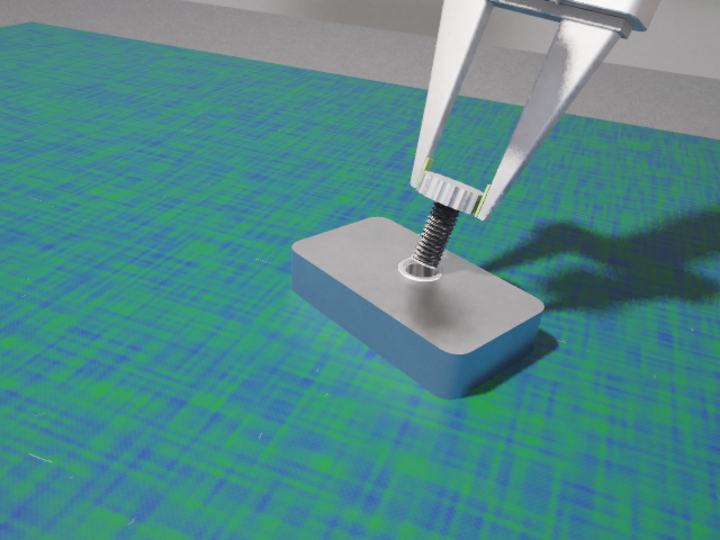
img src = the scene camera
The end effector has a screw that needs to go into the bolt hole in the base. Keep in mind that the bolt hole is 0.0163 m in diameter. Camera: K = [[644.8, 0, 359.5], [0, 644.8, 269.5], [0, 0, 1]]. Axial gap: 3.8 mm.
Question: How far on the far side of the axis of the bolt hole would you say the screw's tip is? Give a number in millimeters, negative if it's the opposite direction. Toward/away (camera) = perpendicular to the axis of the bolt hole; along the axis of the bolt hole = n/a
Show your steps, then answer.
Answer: Leading end at (424, 263), bolt hole at (421, 267)
Gap along the axis ≈ 3.8 mm
Pushed straight in, it lands at (423, 269)
Its miss has a component of 0.9 px nearer to the camera
Scale that way ≈ 0.89 px/mm
Offset = 0.9 / 0.89 = 1.0 mm
Answer: -1.0
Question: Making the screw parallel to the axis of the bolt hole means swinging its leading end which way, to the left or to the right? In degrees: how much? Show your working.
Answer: Leading end at (424, 263)
30 mm back along its center line: (445, 212)
If it were straight, that would be at (431, 213)
The difference has a component of 14.1 px to the right
At about 1.9 px/mm, that's 14.1 / 1.9 = 7.4 mm
Its back end leans asin(7.4 / 30) = 14° that way, so its leading end points to the left
Answer: 14 deg right
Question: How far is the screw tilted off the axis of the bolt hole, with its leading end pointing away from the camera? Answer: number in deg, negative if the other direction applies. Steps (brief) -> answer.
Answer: If it were straight, the screw would be seen about 61° from end-on
It's seen about 78° from end-on
Its back end leans 78 - 61 = 17° further from the camera, so its leading end points nearer to the camera
Answer: -17
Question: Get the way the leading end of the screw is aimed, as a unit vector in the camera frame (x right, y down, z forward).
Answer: [-0.35, 0.90, 0.25]
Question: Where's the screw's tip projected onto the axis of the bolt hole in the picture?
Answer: (421, 261)
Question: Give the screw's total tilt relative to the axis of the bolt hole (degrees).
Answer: 22
